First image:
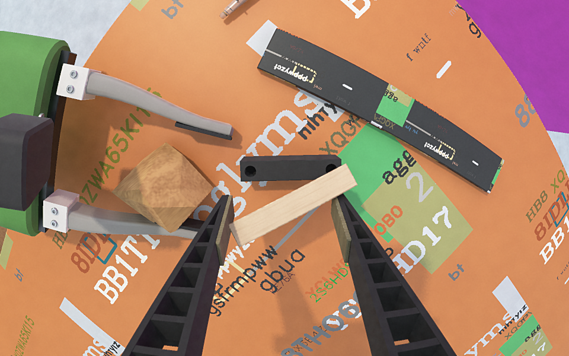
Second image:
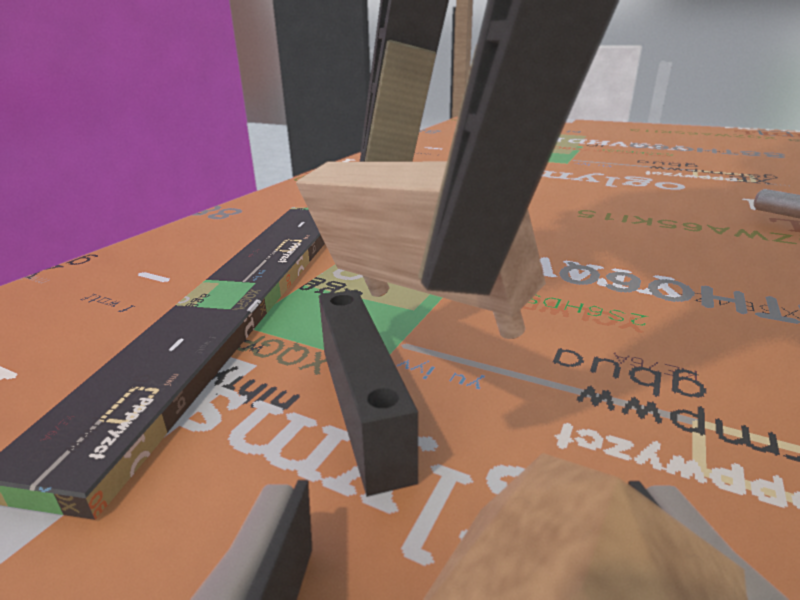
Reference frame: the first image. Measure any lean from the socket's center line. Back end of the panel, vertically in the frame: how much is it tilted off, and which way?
19.6°, up
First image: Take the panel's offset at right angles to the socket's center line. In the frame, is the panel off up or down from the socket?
down
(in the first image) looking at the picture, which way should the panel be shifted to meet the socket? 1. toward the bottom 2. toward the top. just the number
2
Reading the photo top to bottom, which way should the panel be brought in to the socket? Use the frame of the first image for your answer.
Toward the top
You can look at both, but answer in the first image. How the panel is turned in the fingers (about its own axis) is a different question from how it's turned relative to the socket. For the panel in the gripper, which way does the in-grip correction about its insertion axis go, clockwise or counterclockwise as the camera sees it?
clockwise
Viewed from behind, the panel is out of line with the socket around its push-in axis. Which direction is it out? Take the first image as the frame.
Counterclockwise
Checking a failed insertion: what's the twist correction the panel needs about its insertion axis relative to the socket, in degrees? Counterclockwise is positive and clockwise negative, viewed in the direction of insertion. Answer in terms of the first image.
-26.1°
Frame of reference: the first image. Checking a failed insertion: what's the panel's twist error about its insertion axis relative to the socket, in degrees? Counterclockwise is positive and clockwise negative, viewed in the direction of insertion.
26.1°
